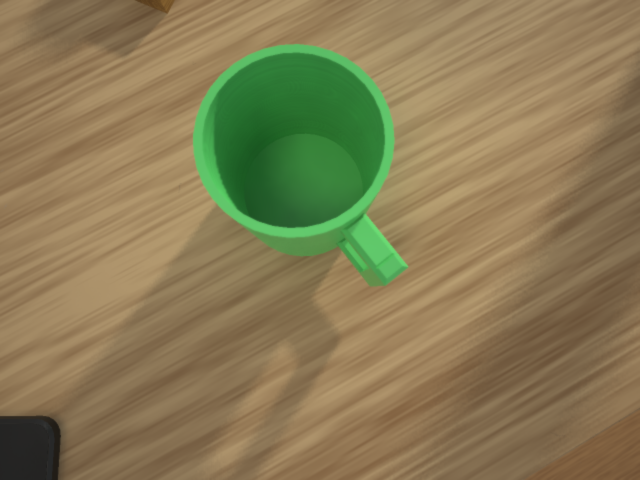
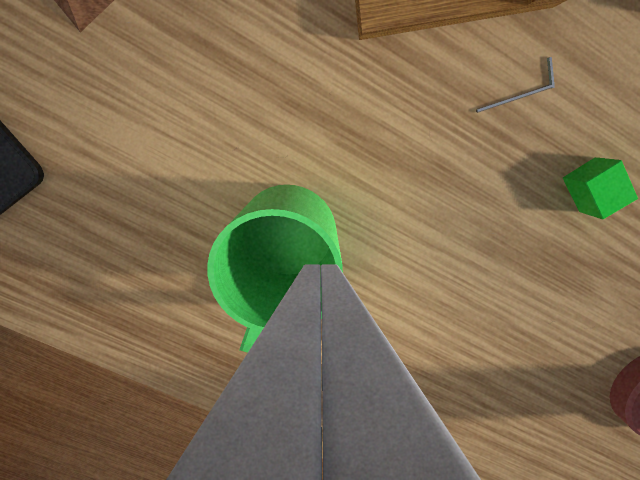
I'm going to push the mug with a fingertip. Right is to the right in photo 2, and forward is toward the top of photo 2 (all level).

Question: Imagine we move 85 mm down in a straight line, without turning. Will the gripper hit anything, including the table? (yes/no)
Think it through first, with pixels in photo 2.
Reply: Path of the gripper's tip: (320, 285) to (320, 217)
Height above the table: 161 mm to 76 mm
After 78 mm, a finger hits the mug at (324, 231).
Answer: yes
